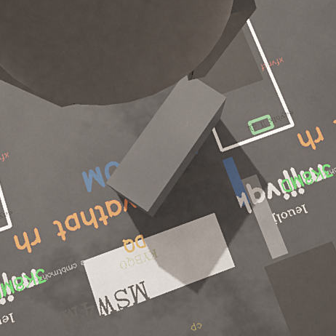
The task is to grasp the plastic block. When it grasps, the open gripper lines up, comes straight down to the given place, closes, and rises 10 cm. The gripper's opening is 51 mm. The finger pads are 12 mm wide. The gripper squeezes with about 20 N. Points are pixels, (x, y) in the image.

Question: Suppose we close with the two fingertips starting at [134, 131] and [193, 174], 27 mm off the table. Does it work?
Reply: Yes
